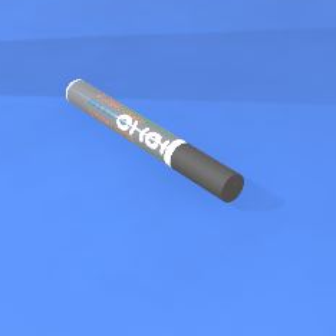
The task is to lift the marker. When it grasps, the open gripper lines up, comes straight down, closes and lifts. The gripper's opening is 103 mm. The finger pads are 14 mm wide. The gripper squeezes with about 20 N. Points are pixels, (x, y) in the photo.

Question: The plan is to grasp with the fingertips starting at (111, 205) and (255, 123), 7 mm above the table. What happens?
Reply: It's held firmly, and lifts cleanly.
